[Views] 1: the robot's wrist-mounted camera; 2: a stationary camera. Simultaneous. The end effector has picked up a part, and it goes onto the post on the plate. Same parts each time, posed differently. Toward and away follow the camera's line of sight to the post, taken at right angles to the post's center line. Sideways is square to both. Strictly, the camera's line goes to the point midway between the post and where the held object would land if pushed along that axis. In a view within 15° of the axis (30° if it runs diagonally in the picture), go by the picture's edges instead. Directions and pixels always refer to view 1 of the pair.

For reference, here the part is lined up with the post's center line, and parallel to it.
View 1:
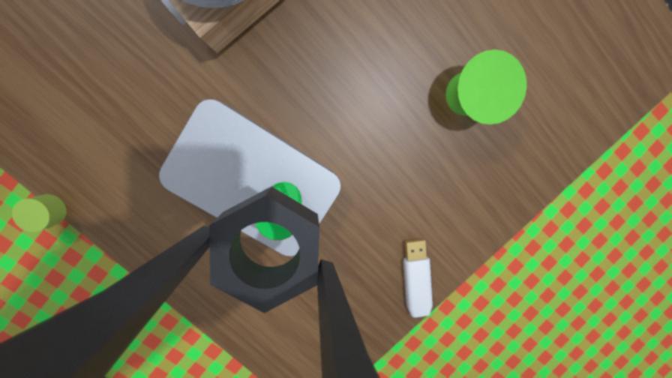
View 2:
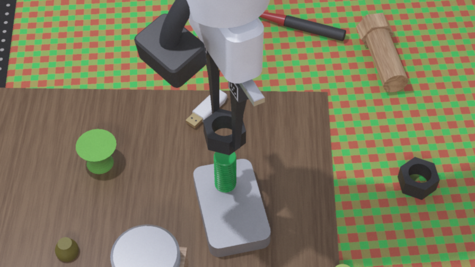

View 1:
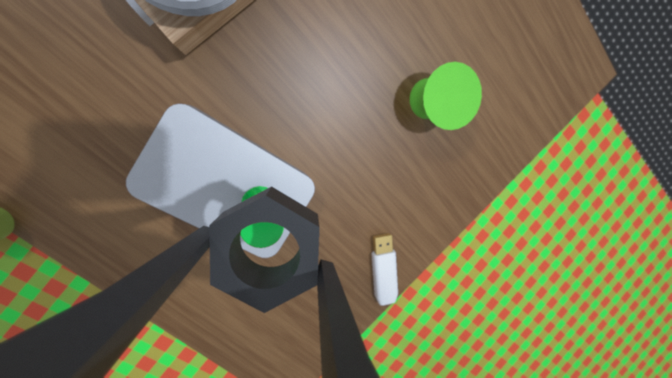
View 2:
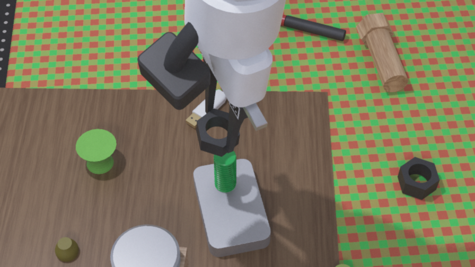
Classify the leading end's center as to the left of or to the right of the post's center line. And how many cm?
right, 0.30 cm

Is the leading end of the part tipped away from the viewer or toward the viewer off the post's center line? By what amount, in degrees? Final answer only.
away, 4°
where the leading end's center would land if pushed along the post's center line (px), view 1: x=267, y=213

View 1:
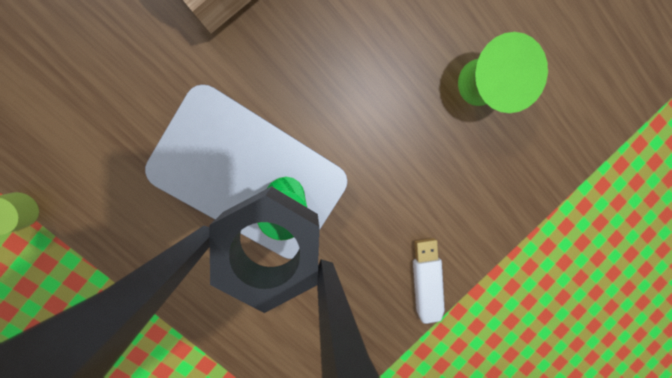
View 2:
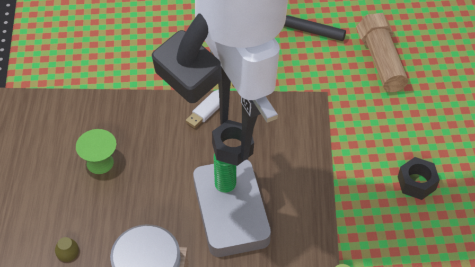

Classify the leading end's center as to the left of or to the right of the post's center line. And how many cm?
left, 0.23 cm

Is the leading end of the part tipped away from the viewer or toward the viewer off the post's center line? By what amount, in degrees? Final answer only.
toward, 1°
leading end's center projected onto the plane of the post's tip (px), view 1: x=272, y=231

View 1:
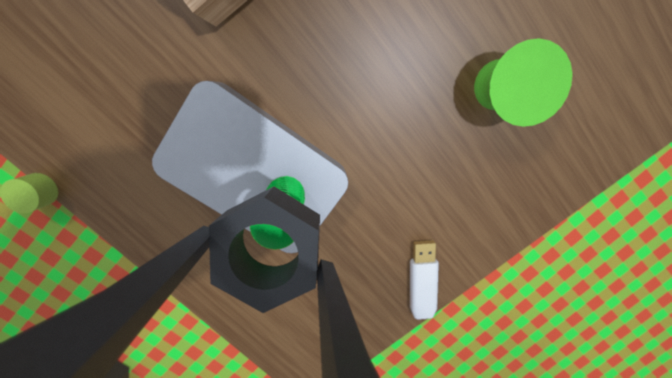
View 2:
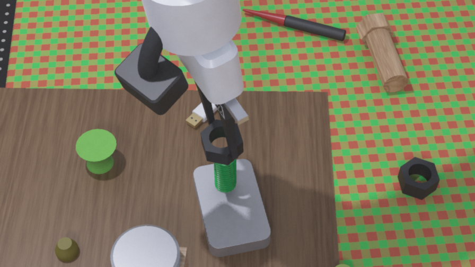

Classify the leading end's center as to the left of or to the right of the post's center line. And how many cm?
right, 0.08 cm

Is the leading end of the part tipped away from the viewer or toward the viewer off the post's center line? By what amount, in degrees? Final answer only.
away, 4°
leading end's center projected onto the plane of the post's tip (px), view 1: x=278, y=224

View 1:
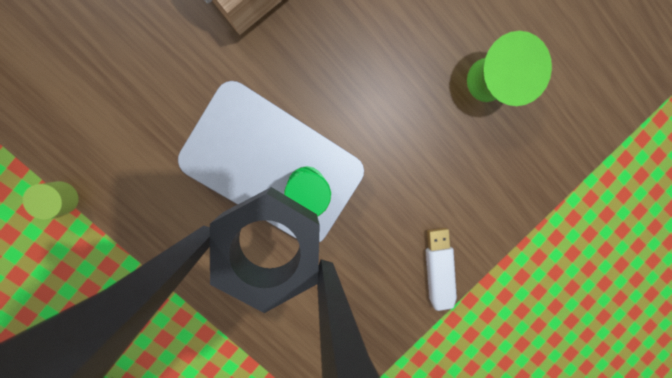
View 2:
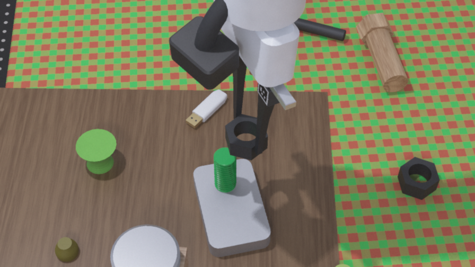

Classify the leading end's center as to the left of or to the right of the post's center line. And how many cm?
left, 1.35 cm

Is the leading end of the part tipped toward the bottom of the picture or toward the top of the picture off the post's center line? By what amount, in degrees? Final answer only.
0°
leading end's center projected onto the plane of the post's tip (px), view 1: x=274, y=225
